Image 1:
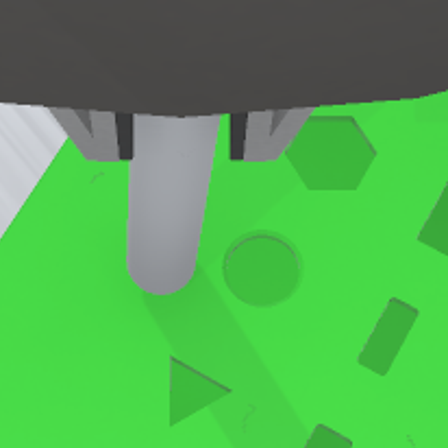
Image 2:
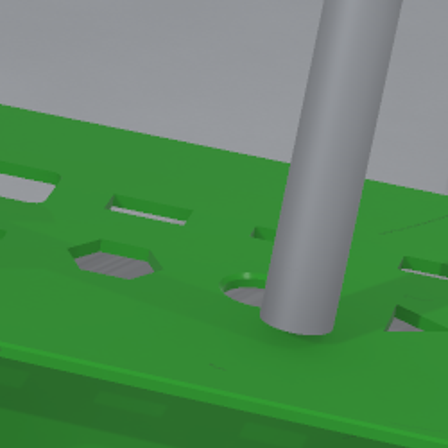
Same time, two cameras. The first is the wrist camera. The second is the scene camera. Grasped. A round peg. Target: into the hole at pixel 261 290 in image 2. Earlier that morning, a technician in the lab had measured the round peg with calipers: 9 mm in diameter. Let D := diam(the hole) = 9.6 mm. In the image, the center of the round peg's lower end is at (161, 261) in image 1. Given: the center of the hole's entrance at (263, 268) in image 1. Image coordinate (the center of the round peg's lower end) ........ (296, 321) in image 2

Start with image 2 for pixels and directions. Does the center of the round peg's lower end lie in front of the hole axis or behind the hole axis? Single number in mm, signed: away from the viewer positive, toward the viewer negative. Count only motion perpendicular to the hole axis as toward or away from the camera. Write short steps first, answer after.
Image 2: lower end at (296, 321), hole at (261, 290)
Image 1: lower end at (161, 261), hole at (263, 268)
Let g be the gap along the axis, d the offset away from image 2's camera, and s the offset to the right in image 2
s ≈ 4.8 mm
In image 2 it looks -3.0 mm out along the axis: 0.92 g + 0.39 d = -3.0
In image 1 it looks -13.3 mm across the axis (right is positive): 0.96 d - 0.26 s = -13.3
Solving: g = 2.1 mm, d = -12.6 mm
So: -12.6
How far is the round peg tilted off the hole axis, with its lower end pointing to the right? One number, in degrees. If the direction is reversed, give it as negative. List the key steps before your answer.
Lower end at (296, 321)
30 mm back along its center line: (345, 86)
If it were straight, that would be at (335, 90)
The difference has a component of 9.3 px to the right
At about 8.56 px/mm, that's 9.3 / 8.56 = 1.1 mm
Its back end leans asin(1.1 / 30) = 2° that way, so its lower end points to the left
So: -2
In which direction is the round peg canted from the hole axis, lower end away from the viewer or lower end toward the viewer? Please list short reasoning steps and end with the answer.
If it were straight, the round peg would be seen about 67° from end-on
It's seen about 71° from end-on
Its back end leans 71 - 67 = 4° away from the viewer, so its lower end points toward the viewer
So: Toward
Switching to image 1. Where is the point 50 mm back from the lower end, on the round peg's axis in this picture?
(174, 121)
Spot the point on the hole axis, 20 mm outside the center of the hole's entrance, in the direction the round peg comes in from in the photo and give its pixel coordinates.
(269, 211)
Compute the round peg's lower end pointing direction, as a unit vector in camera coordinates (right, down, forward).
[-0.04, 0.37, 0.93]
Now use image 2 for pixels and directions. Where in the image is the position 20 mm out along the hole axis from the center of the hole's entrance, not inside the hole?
(286, 141)
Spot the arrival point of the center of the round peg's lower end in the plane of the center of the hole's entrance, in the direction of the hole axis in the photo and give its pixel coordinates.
(293, 335)
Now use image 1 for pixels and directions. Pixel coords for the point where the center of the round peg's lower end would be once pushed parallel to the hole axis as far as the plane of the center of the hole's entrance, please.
(161, 266)
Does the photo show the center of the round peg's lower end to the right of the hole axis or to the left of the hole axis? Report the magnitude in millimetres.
Left, 13.3 mm
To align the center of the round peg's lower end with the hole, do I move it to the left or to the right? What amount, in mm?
Right, 13.3 mm
